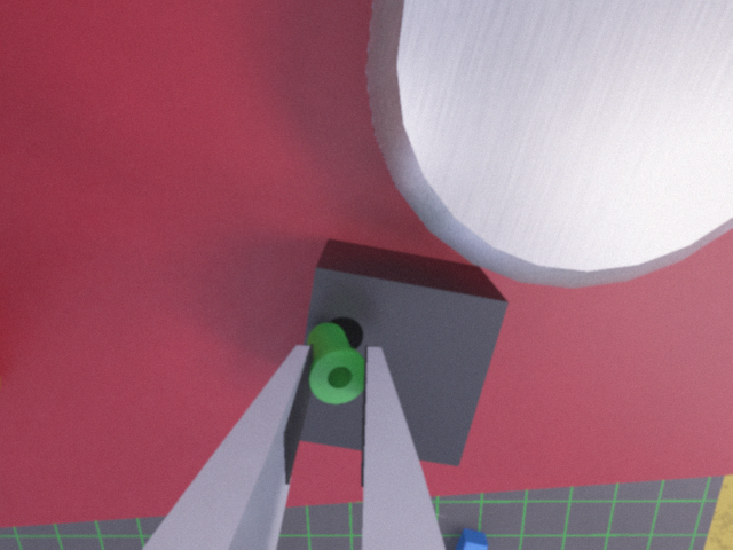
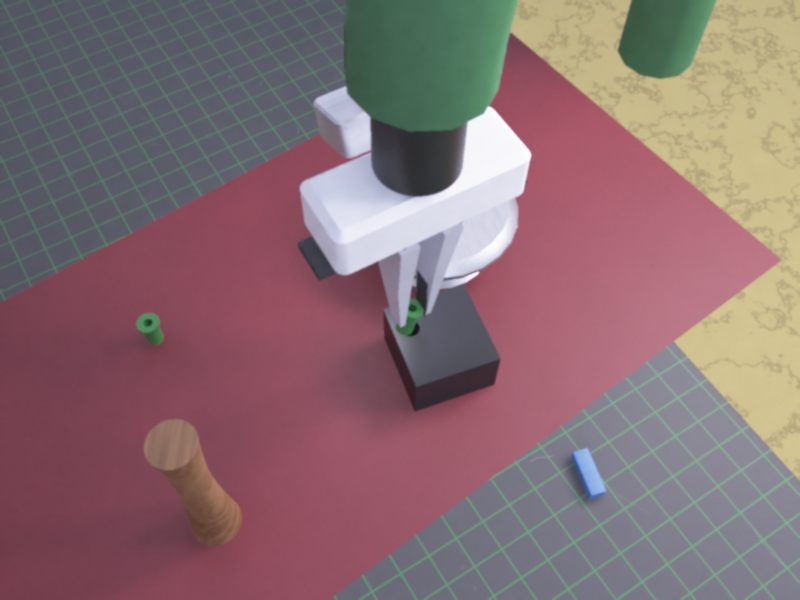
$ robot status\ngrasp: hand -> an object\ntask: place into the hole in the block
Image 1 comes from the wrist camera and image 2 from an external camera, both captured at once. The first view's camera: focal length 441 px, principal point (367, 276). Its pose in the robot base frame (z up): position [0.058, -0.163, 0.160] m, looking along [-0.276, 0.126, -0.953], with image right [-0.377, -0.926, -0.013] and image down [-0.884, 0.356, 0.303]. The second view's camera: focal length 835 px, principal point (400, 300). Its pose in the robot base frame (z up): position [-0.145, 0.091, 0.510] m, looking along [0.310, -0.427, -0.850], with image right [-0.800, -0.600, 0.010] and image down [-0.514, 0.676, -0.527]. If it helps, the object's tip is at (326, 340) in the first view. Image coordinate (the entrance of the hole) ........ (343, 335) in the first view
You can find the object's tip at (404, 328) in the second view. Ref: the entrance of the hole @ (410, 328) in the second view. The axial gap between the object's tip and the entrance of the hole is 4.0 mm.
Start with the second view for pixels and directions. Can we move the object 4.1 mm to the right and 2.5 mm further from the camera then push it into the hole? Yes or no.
No. Swing the object's rear end 13° to the left and 8° nearer to the camera, pivoting on its tip. Then make that move, and guide it straight in.
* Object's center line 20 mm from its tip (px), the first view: (338, 374)
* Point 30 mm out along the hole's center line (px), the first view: (335, 389)
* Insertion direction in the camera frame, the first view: [0.01, -0.30, 0.95]
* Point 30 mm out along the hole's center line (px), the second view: (411, 304)
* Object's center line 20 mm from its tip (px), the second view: (411, 309)
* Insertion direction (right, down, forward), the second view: [-0.01, 0.53, 0.85]
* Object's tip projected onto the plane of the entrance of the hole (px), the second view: (403, 331)
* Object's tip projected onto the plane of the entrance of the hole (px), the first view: (327, 334)
